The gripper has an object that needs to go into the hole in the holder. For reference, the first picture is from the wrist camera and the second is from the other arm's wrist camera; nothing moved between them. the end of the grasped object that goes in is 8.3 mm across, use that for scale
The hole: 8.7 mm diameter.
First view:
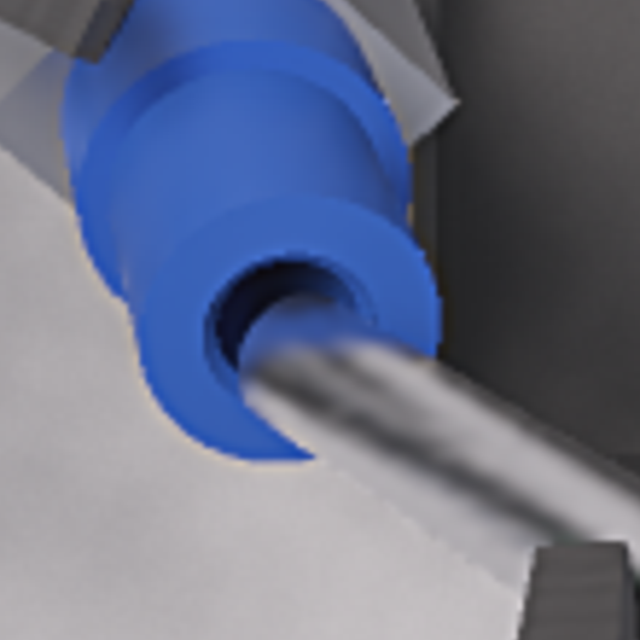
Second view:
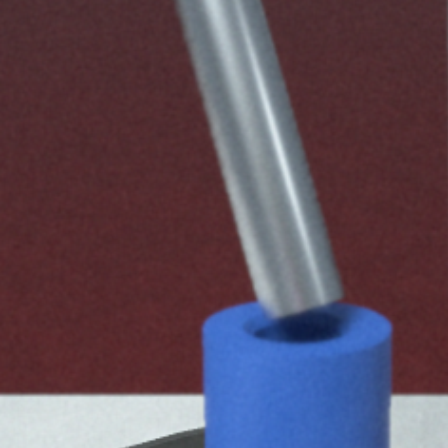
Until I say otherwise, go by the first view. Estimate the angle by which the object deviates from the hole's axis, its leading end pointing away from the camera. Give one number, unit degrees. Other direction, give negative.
2

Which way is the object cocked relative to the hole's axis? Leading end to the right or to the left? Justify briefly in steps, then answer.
Leading end at (299, 360)
20 mm back along its center line: (483, 478)
If it were straight, that would be at (363, 545)
The difference has a component of 136.7 px to the right
At about 18.94 px/mm, that's 136.7 / 18.94 = 7.2 mm
Its back end leans asin(7.2 / 20) = 21° that way, so its leading end points to the left
Final answer: left

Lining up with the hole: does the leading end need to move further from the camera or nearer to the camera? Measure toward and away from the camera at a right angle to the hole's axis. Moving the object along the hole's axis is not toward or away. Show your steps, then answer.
The first view: leading end at (299, 360), hole at (290, 333)
The second view: leading end at (304, 307), hole at (297, 326)
Let g be the gap along the axis, d the offset away from the first view's camera, and s the offset to the right in the first view
s ≈ 0.0 mm
In the first view it looks 1.7 mm out along the axis: 0.51 g + 0.86 d = 1.7
In the second view it looks 1.8 mm out along the axis: 0.95 g + 0.21 d + 0.22 s = 1.8
Solving: g = 1.7 mm, d = 1.0 mm
Final answer: nearer
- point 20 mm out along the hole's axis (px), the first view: (352, 513)
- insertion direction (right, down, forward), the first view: [-0.30, -0.33, 0.90]
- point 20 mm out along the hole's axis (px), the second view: (296, 122)
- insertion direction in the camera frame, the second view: [0.01, 0.99, 0.16]
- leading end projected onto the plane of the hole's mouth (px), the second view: (304, 324)
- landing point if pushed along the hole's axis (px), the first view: (294, 346)
